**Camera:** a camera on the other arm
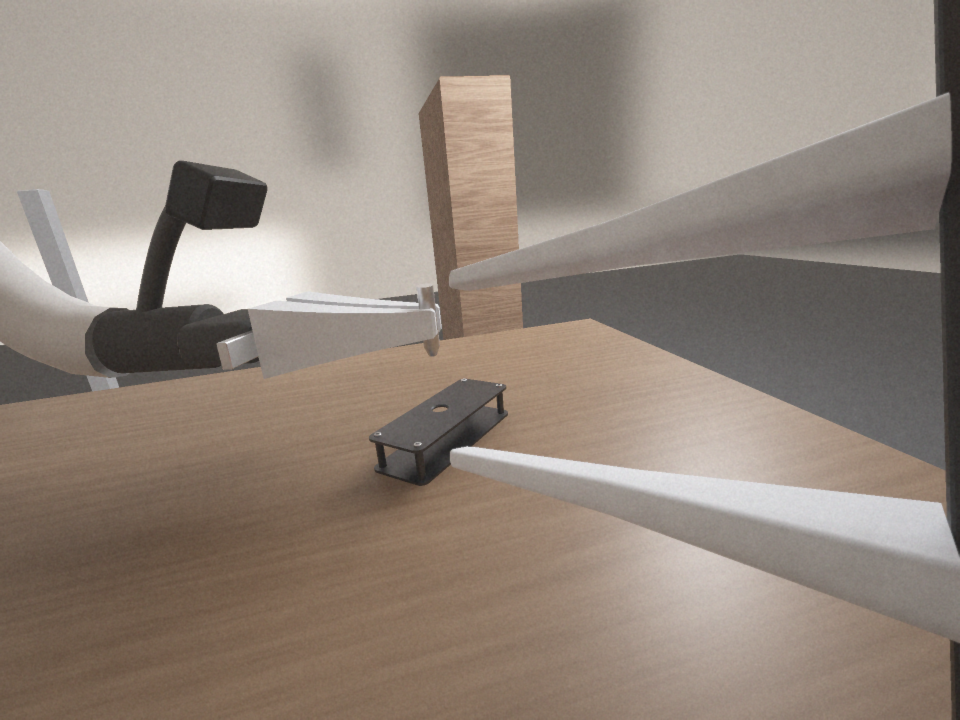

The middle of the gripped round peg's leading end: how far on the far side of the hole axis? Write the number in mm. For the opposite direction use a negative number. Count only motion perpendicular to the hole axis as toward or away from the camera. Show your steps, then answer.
Tip at (432, 355), hole at (439, 408)
Gap along the axis ≈ 39.7 mm
Pushed straight in, it lands at (439, 409)
Its miss has a component of 1.8 px closer to the camera
Scale that way ≈ 0.59 px/mm
Offset = 1.8 / 0.59 = 3.1 mm
So: -3.1
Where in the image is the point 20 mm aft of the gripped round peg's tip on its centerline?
(429, 326)
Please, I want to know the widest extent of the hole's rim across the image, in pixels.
16
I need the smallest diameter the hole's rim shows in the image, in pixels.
6
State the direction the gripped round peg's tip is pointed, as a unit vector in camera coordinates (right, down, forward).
[0.07, 0.92, 0.38]
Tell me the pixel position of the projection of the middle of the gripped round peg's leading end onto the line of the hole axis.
(433, 353)
